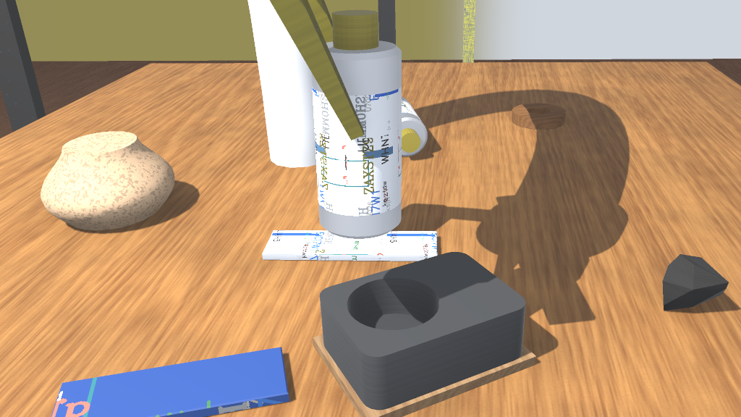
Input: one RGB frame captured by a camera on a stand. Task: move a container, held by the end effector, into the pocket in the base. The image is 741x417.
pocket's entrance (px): (393, 302)
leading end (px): (360, 222)
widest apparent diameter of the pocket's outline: 92 px
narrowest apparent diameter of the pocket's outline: 52 px
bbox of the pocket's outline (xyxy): [346, 278, 439, 329]
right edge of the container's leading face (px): (396, 222)
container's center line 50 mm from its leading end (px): (357, 104)
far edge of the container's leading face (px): (360, 208)
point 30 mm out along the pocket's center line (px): (391, 242)
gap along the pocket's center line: 39 mm
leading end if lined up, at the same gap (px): (390, 222)
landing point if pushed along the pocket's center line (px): (364, 302)
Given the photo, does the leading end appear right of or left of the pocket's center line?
left
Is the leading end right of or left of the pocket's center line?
left
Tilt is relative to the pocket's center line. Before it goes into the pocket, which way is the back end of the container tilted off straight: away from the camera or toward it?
The back end is tilted 2° away from the camera.
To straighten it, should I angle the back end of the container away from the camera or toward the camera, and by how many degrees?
Toward the camera, 2 degrees
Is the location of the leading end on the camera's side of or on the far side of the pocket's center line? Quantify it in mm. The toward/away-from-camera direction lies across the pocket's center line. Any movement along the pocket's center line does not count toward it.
far side, 1 mm
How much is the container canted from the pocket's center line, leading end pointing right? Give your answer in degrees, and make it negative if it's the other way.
-1
